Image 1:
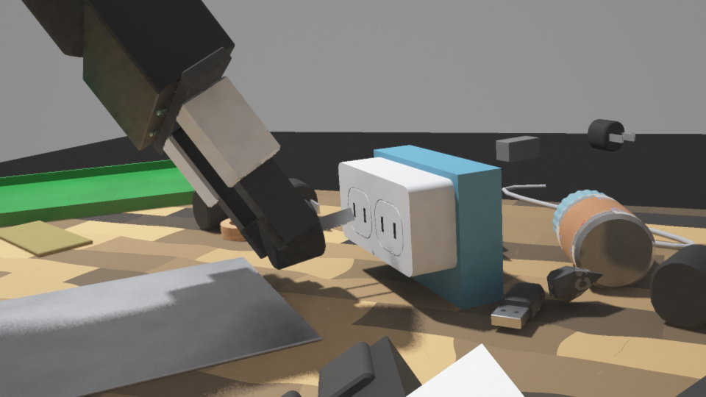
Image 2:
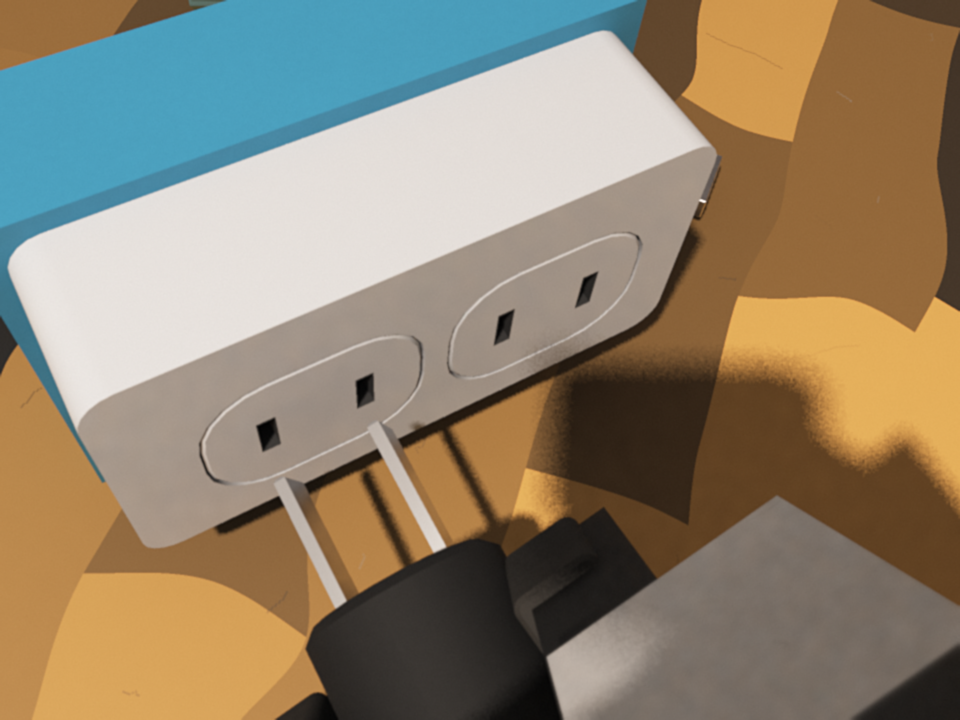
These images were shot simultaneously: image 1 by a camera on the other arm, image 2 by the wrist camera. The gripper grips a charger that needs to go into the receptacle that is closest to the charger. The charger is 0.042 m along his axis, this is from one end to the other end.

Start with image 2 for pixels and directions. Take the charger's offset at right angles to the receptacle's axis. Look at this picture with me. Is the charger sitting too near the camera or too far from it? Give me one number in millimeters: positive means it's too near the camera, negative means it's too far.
-0.7 mm
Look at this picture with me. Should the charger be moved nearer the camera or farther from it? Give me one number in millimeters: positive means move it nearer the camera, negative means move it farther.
+0.7 mm
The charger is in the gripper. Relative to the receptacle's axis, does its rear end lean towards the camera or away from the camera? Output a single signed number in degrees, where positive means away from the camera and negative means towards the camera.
8
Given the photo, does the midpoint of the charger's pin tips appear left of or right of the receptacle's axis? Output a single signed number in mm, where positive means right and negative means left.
-0.7
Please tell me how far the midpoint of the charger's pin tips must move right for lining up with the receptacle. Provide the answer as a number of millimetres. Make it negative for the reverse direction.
0.7
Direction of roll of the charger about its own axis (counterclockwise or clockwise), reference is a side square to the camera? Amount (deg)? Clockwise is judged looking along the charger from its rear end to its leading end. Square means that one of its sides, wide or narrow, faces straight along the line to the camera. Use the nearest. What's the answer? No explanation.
12° counterclockwise
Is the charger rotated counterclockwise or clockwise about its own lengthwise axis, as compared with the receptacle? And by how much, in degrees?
21° counterclockwise
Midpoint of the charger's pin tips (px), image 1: [349, 215]
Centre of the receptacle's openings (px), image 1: [359, 212]
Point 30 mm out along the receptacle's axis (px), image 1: [300, 222]
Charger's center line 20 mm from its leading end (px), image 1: [310, 228]
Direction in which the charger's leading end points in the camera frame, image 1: [0.90, -0.29, 0.32]
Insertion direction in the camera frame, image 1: [0.92, -0.15, 0.36]
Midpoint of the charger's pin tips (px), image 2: [332, 453]
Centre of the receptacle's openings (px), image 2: [317, 412]
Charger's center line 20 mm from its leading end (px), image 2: [411, 604]
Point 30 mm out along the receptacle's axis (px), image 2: [438, 630]
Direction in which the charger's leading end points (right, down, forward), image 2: [-0.48, -0.83, 0.28]
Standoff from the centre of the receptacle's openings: 5.3 mm
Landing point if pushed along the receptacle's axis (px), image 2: [313, 417]
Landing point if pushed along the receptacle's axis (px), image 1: [359, 214]
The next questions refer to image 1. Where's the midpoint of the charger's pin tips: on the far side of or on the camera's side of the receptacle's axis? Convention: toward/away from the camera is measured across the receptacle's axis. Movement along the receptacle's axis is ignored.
Far side
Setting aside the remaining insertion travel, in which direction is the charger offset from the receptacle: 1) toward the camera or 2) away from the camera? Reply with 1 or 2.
2
